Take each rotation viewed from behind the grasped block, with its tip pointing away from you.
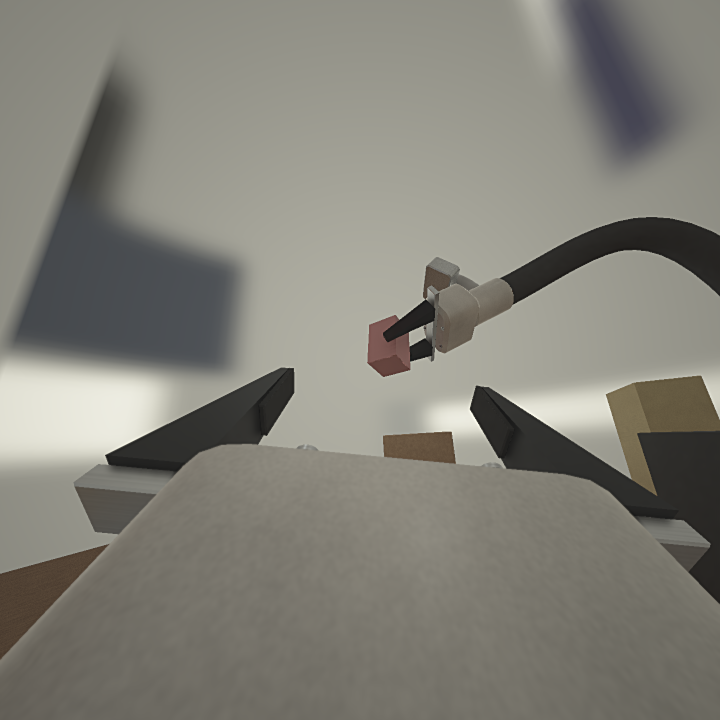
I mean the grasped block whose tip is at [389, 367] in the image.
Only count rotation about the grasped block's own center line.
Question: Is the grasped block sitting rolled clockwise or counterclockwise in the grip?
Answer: Clockwise
